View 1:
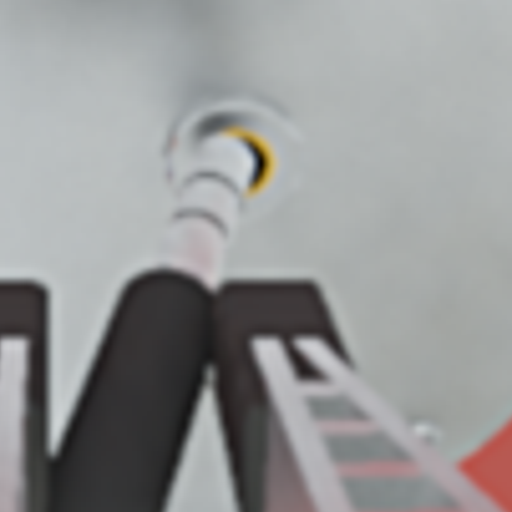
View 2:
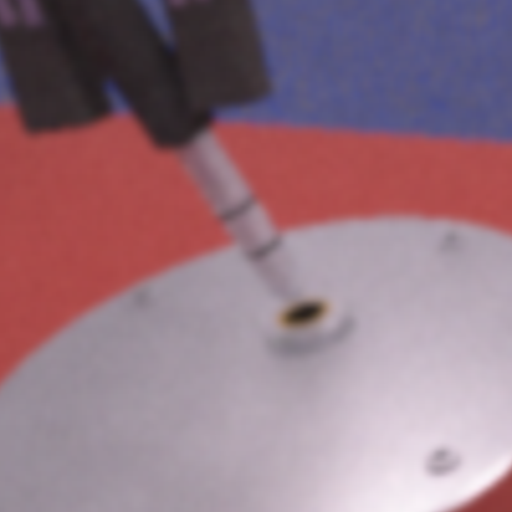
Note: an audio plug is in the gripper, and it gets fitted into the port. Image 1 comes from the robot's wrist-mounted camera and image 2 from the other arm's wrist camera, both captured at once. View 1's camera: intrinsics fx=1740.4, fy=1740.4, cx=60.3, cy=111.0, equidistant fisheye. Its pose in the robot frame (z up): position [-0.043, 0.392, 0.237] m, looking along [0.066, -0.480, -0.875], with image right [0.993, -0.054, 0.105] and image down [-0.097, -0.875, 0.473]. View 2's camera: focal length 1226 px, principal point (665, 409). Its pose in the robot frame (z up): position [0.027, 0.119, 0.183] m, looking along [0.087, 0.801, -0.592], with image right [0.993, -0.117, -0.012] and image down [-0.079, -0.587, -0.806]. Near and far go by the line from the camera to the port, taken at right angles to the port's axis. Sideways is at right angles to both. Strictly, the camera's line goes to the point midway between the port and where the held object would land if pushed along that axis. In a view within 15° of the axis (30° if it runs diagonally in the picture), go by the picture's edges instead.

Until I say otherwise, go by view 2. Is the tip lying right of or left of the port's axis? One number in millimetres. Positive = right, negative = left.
0
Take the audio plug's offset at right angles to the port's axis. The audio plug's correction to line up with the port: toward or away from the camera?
Toward
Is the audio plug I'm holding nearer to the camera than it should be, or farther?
It's farther than it should be.
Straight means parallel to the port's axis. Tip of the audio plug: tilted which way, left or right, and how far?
12.4° to the right
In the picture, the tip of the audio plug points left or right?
right
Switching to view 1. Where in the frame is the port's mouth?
(235, 165)
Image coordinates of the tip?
(225, 157)
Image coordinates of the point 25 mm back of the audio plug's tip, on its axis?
(180, 284)
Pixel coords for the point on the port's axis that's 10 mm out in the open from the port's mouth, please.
(242, 214)
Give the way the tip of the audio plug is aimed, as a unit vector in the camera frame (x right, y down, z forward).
[0.25, -0.46, 0.85]
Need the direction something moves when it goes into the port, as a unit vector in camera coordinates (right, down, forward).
[0.02, -0.48, 0.88]
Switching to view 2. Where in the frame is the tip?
(293, 292)
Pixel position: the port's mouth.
(304, 313)
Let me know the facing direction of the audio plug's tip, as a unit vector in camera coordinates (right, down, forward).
[0.36, 0.74, 0.57]
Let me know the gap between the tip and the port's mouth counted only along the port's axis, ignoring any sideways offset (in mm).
3
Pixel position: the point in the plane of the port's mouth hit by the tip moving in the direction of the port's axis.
(298, 306)
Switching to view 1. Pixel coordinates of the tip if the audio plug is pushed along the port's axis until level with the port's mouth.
(223, 144)
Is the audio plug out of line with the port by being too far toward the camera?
Yes
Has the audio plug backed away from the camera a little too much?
No
